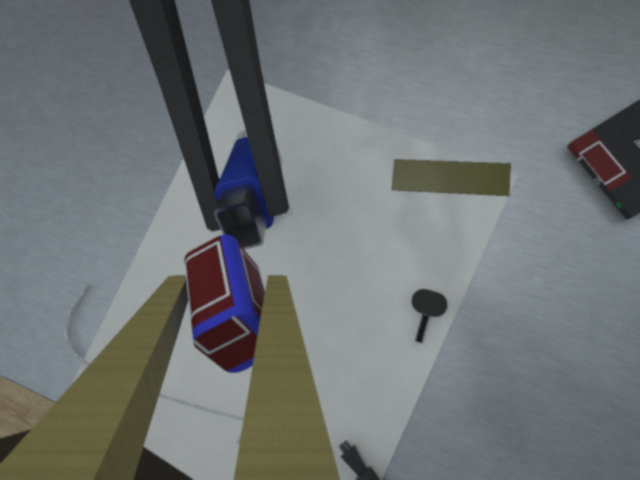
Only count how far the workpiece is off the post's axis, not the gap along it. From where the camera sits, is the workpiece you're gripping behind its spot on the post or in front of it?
Behind
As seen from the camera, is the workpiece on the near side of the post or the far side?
far
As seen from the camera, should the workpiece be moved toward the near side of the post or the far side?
near
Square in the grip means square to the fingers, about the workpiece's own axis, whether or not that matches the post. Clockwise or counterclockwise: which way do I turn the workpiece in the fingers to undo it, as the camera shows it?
clockwise
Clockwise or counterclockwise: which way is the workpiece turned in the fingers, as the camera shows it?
counterclockwise
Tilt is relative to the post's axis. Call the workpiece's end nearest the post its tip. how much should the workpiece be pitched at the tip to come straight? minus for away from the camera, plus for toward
-4.3°
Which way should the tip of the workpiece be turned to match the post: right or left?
Right
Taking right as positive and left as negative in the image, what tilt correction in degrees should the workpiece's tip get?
18.3°
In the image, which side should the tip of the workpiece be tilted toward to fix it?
Right
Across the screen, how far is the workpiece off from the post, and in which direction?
2.0 mm to the left
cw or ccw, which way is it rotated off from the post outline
ccw
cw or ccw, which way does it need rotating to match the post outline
cw
